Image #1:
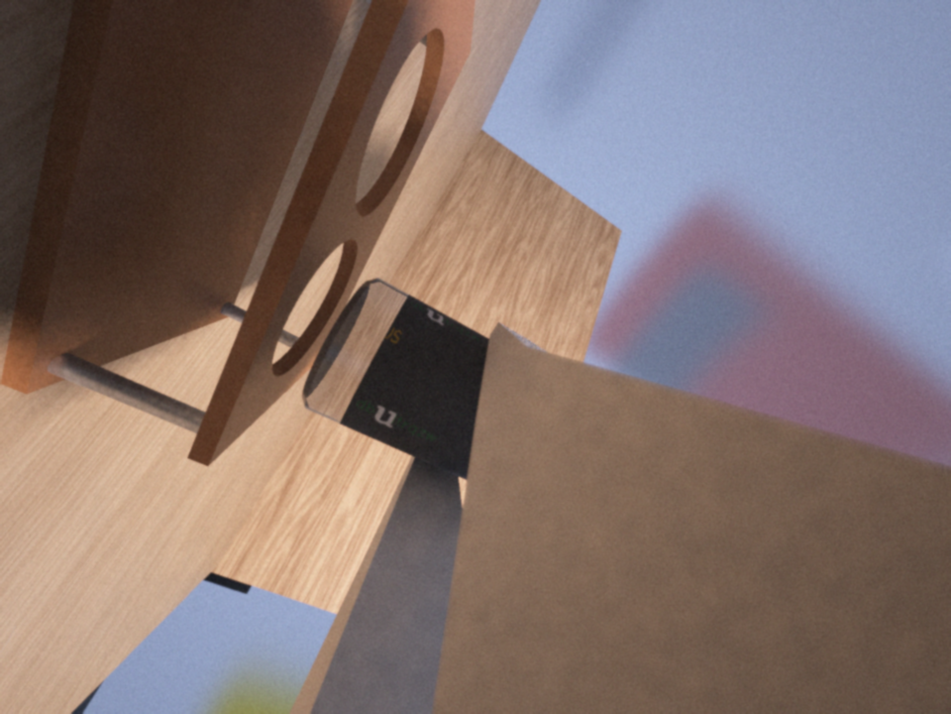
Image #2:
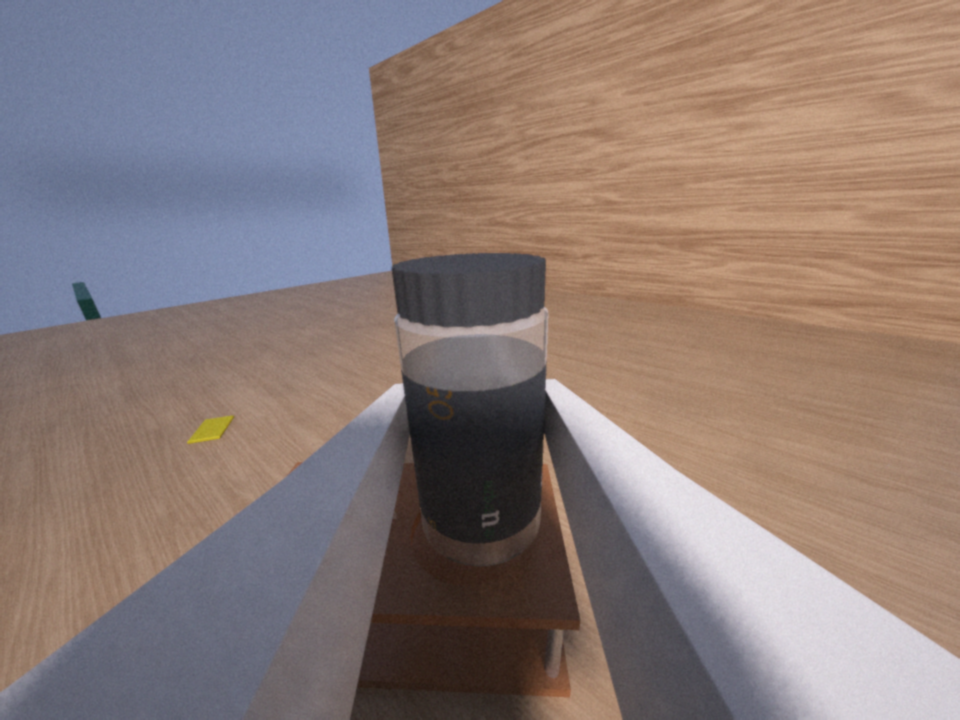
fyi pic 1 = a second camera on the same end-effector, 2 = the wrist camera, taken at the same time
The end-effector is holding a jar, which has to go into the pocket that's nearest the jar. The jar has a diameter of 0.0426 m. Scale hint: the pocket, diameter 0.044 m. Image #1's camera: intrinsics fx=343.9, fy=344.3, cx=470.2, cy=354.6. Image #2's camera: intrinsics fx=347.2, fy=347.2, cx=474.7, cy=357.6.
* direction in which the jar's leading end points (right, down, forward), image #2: [0.04, 0.92, 0.38]
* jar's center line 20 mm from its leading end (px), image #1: (400, 370)
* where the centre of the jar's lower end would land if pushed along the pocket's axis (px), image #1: (309, 324)
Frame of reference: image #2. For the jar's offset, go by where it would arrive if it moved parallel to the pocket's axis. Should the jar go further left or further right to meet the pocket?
left
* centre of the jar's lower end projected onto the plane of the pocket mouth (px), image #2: (481, 532)
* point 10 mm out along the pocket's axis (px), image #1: (351, 325)
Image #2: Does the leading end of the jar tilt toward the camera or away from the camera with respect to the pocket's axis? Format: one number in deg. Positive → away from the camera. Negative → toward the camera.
0
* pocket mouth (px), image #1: (319, 308)
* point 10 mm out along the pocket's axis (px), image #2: (467, 509)
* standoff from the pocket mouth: 8.7 mm
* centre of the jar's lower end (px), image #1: (338, 339)
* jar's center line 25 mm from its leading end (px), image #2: (478, 460)
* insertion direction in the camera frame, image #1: [-0.85, -0.47, -0.21]
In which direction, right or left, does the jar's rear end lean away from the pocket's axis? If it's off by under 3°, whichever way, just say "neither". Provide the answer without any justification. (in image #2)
neither
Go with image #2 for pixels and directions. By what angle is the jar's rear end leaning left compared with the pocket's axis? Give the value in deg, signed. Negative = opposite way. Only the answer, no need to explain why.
1
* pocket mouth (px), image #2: (468, 528)
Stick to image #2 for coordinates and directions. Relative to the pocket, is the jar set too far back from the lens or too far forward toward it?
Too far forward toward the lens, 2.2 mm.
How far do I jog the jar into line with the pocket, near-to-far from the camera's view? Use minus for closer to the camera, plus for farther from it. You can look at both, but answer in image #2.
+2.2 mm
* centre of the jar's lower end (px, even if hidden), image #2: (481, 515)
